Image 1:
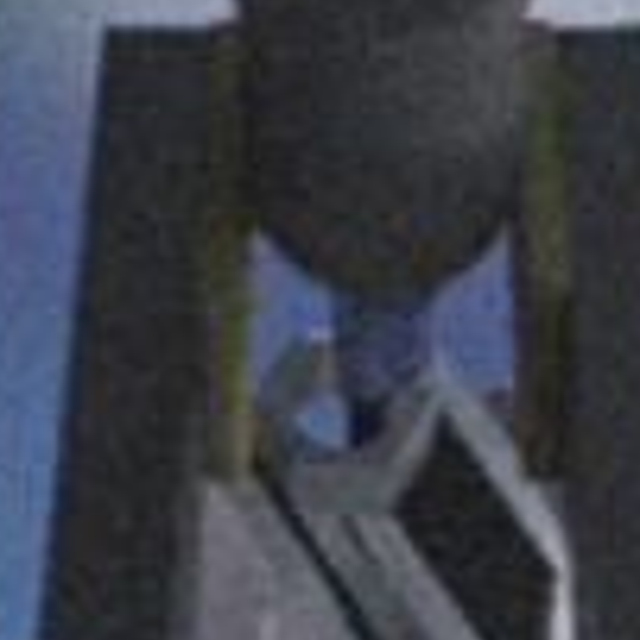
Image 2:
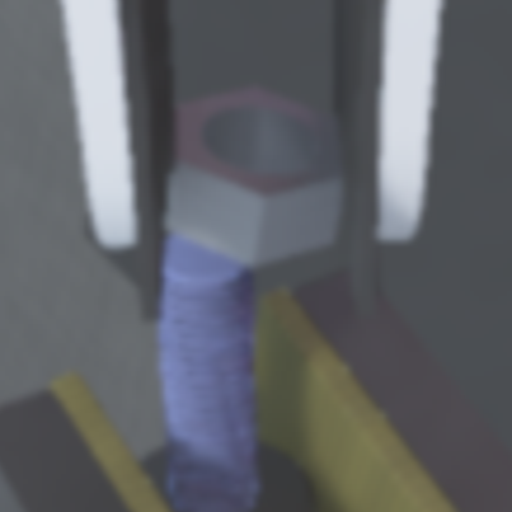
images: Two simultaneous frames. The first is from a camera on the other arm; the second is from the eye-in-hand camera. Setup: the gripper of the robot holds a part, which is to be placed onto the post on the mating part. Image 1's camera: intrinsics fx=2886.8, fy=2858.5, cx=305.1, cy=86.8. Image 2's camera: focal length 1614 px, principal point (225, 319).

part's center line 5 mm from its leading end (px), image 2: (259, 141)
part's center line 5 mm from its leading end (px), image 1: (336, 444)
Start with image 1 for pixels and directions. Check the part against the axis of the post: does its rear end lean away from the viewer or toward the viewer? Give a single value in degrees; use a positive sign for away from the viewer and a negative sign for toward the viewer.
-8
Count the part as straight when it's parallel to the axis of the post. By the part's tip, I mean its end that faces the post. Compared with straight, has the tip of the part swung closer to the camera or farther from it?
farther
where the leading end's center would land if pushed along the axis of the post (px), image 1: (343, 377)
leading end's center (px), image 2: (247, 211)
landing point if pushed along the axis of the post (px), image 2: (248, 253)
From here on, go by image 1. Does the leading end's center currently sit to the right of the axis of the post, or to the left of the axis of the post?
left
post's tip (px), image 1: (382, 352)
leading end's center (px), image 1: (344, 399)
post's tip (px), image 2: (203, 253)
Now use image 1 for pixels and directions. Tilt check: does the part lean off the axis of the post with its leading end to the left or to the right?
right
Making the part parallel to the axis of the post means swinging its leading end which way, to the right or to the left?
left
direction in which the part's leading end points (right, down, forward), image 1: [0.08, -0.63, -0.77]
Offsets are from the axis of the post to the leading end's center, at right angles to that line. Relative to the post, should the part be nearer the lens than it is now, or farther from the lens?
Farther
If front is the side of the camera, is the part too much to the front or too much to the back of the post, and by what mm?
Too much to the front, 1.5 mm.
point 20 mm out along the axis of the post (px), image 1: (383, 489)
